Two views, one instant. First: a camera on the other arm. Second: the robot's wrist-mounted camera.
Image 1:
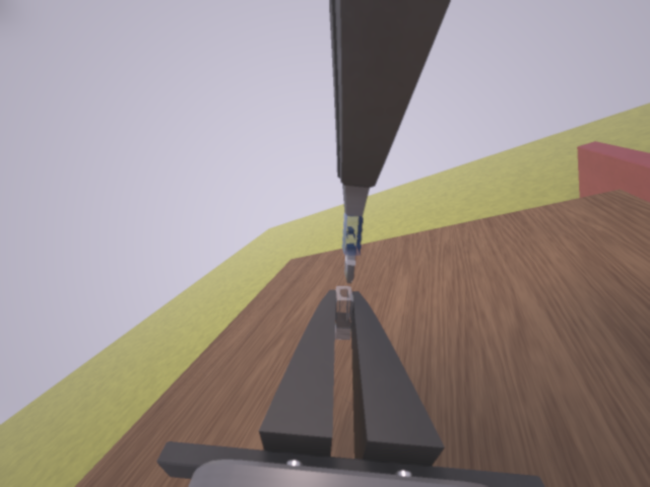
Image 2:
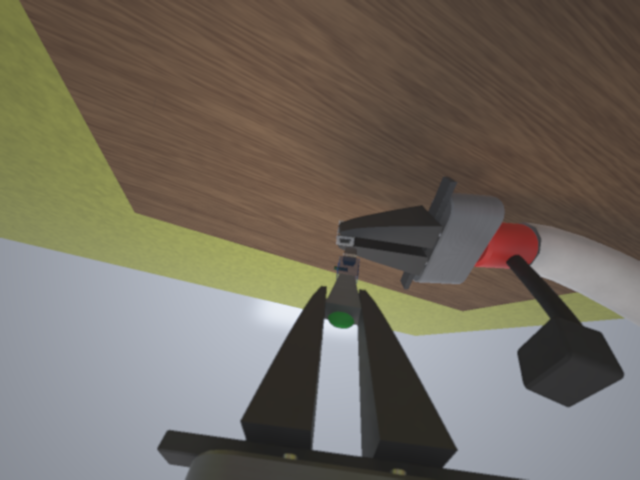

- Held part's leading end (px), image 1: [348, 281]
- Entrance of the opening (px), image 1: [344, 292]
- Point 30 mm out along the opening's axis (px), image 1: [347, 249]
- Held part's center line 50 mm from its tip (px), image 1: [354, 197]
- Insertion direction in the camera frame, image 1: [-0.03, 0.94, 0.34]
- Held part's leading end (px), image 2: [351, 247]
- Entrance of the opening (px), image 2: [344, 241]
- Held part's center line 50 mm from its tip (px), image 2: [345, 287]
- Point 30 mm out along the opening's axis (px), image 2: [343, 261]
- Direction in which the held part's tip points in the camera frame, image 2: [0.19, -0.54, 0.82]
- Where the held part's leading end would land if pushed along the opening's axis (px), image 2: [351, 240]
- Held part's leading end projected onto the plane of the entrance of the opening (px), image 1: [347, 297]

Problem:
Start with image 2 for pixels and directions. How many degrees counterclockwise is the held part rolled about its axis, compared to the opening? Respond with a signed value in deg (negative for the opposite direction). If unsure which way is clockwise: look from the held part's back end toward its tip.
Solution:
1.3

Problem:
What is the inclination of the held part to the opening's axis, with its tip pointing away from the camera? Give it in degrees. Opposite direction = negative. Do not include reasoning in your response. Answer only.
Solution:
0.6

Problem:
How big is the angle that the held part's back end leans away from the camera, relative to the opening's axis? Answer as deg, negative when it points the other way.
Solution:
-0.6

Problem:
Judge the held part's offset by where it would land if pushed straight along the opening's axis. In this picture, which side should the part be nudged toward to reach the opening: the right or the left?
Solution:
It should be nudged toward the left.

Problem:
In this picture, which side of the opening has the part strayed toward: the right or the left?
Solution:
It has strayed toward the right.

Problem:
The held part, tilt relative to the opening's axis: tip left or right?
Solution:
Right

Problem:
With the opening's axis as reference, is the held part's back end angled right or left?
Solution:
Left

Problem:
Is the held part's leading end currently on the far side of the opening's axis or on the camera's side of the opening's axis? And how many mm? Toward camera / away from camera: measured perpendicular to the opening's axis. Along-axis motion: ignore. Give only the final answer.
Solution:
Camera's side, 1 mm

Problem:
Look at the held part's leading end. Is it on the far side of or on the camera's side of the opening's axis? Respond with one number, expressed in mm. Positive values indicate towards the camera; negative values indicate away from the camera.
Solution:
1

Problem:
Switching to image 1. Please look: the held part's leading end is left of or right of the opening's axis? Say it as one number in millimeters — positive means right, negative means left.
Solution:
2

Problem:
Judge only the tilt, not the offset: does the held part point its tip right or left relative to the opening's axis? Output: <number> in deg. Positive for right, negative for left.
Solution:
-0.1

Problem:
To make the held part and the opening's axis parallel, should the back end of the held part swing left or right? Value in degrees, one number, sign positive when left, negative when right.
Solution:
0.1
